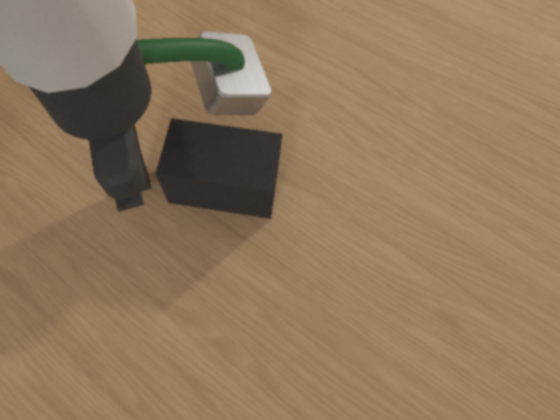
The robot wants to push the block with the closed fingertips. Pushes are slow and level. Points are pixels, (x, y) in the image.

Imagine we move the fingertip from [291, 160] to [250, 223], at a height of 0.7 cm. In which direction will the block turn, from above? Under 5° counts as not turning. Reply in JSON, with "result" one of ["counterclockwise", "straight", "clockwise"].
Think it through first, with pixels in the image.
In the image, it goes mostly down.
The center of mass is at [222, 170]. Projected to the push's height, it's at [224, 181].
The push's line passes right of the center of mass.
Pushing down, right of the center of mass, turns it clockwise.
Answer: {"result": "clockwise"}
